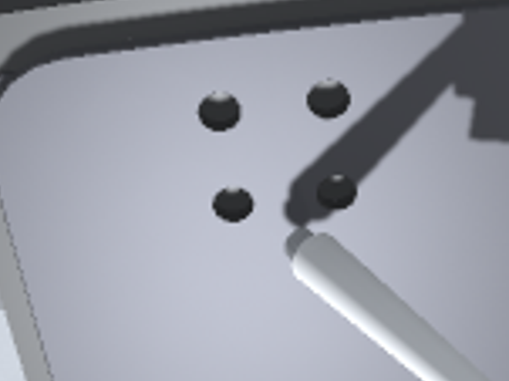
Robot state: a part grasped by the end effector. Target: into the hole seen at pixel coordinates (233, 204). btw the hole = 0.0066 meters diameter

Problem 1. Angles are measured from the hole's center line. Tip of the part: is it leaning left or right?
Left.
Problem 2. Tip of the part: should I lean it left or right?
Right.
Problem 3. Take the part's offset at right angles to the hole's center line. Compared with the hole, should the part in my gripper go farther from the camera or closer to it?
It should go closer to the camera.
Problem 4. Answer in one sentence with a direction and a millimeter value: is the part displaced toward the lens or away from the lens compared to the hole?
It is displaced 5.5 mm away from the lens.
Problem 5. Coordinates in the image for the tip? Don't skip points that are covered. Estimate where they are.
(298, 242)
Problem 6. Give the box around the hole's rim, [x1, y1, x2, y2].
[213, 187, 252, 221]
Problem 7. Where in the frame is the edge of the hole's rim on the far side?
(234, 221)
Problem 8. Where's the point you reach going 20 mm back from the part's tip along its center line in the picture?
(367, 302)
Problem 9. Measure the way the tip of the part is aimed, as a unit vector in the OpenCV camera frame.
[-0.47, -0.45, 0.76]
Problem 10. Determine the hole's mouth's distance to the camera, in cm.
17.7 cm
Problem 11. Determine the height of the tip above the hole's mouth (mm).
4.6
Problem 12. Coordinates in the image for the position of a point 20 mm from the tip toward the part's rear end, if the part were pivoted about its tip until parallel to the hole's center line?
(306, 315)
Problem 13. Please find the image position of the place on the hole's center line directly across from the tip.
(233, 219)
